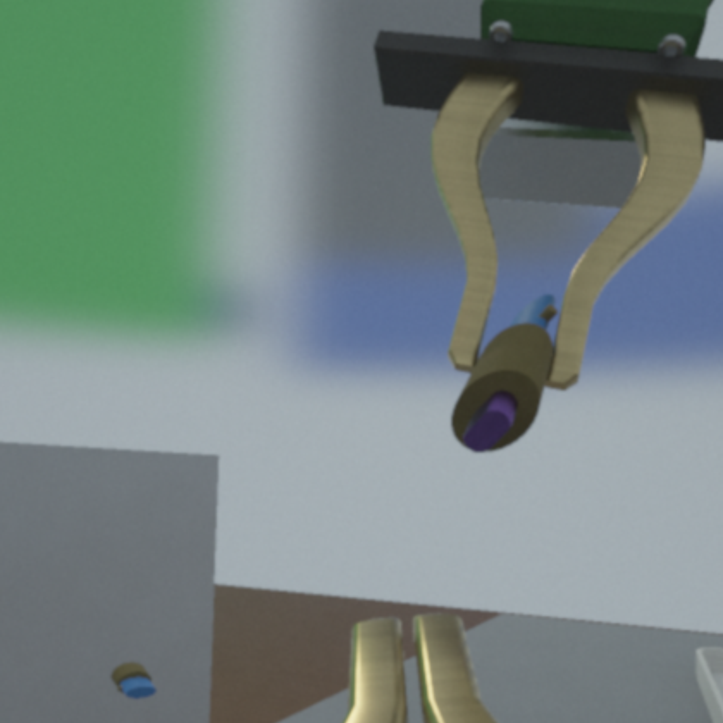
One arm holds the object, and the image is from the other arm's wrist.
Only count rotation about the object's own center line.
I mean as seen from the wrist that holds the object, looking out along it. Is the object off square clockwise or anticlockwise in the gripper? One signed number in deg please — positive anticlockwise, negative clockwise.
+30
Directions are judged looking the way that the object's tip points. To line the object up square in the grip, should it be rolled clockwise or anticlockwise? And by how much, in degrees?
30° clockwise
